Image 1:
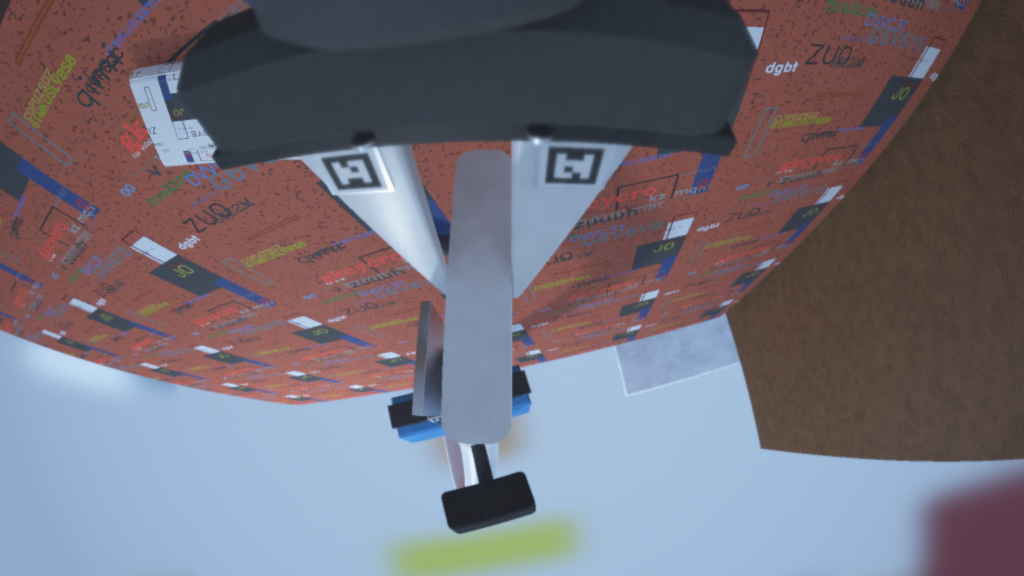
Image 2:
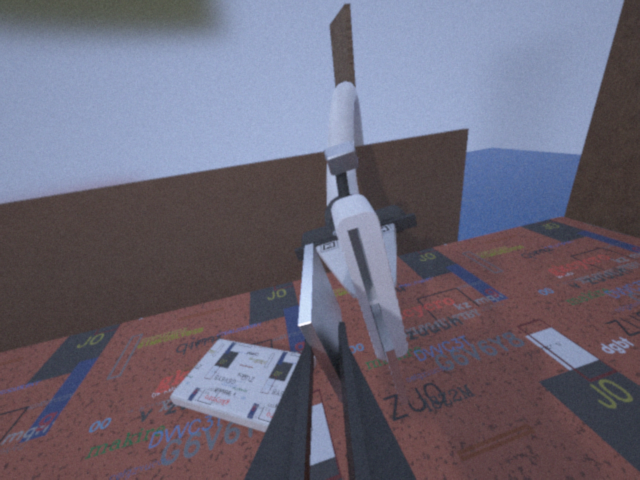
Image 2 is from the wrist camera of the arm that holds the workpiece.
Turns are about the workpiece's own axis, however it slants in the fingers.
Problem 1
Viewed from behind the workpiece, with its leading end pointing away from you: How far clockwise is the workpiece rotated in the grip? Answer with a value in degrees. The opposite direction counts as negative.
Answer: -18
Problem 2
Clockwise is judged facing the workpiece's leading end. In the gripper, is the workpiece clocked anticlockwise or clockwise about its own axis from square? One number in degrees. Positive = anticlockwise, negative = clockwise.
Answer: -18
